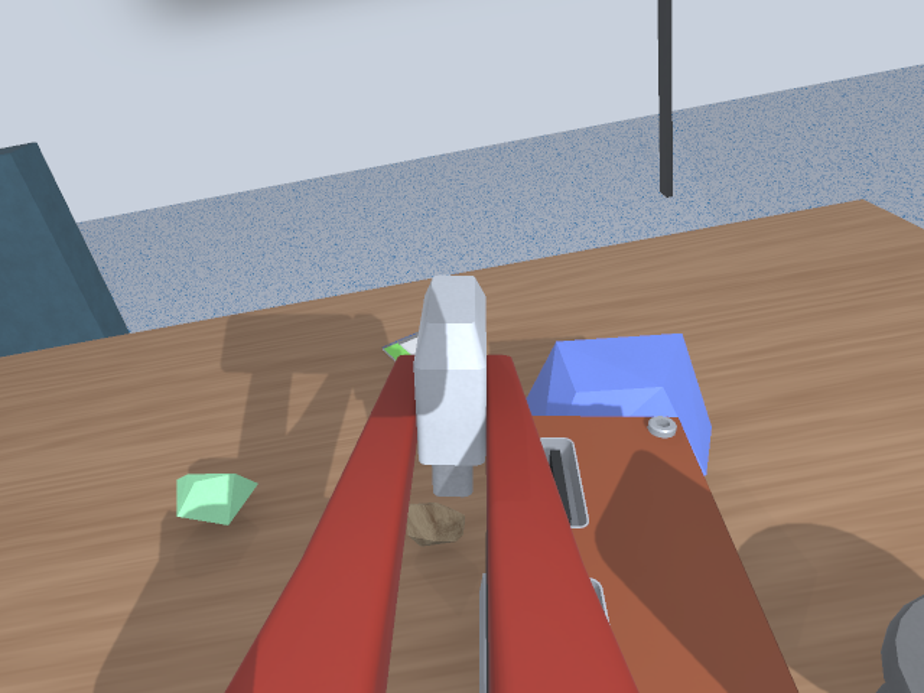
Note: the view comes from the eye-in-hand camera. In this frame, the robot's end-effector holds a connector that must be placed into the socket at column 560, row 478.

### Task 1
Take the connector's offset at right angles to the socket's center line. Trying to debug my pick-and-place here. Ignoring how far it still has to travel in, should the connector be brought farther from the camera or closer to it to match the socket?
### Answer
Farther
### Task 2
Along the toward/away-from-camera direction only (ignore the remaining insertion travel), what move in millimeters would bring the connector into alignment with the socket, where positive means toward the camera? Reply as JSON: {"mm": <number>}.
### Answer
{"mm": -3.5}
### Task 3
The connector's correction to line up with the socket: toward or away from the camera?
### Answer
Away
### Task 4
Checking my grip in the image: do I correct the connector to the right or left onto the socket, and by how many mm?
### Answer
Right, 22.6 mm
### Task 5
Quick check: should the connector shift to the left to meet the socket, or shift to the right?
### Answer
It should shift to the right.
